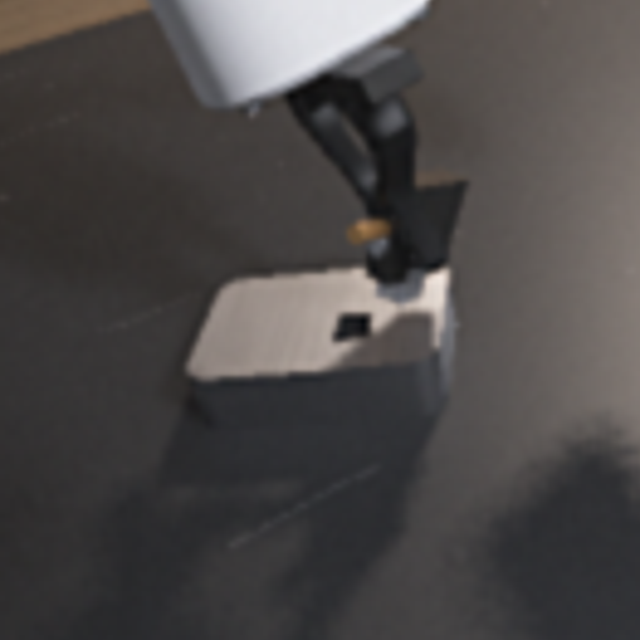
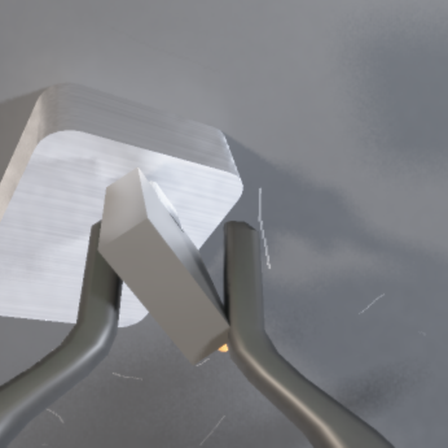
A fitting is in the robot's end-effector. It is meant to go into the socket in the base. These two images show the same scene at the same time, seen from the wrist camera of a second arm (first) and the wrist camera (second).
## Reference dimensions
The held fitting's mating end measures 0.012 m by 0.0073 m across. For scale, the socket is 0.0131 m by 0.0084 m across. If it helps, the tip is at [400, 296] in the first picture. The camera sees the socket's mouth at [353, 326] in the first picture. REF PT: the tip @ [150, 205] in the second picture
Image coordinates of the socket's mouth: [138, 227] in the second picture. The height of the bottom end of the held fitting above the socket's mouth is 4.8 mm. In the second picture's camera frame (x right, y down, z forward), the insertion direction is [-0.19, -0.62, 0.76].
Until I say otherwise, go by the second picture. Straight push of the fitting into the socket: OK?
Not yet. Swing the fitting's tail end 22° further from the camera, pivoting on its tip. Twist it 33° anticlockwise, as seen from its tail end. Move the fitting 3 mm to the left and 12 mm further from the camera. Then guide it straight in.

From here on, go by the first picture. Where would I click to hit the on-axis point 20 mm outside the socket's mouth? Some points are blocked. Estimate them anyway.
[336, 252]

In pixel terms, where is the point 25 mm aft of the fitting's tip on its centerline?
[420, 196]

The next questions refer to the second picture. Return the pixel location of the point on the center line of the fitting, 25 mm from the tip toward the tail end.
[167, 279]

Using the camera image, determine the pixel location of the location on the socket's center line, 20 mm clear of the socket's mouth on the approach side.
[150, 310]

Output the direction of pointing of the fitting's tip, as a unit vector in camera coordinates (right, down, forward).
[-0.18, -0.29, 0.94]

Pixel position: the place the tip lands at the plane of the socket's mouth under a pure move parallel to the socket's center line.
[147, 188]

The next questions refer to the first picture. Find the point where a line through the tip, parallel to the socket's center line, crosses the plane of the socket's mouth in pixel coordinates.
[403, 314]
